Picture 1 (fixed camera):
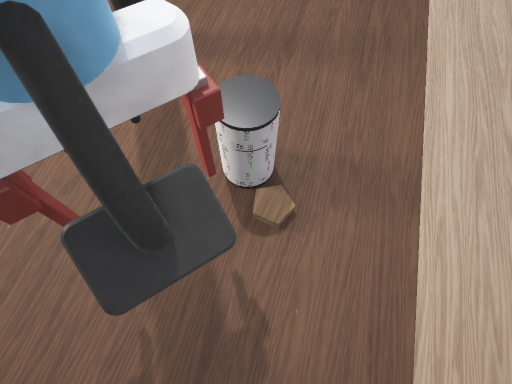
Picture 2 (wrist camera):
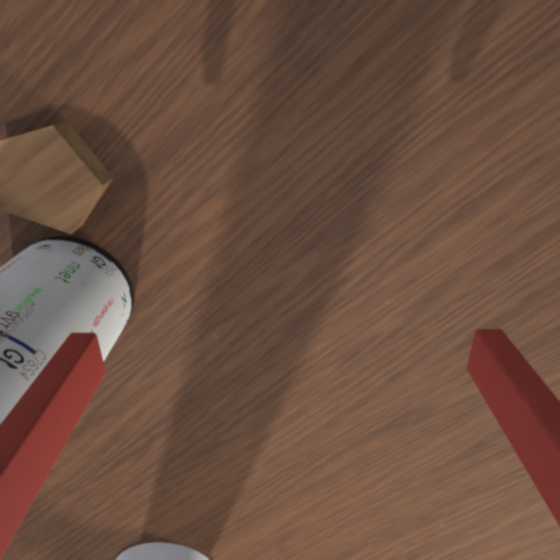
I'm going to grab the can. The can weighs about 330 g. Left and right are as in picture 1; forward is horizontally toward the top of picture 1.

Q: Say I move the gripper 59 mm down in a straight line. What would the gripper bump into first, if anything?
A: Nothing
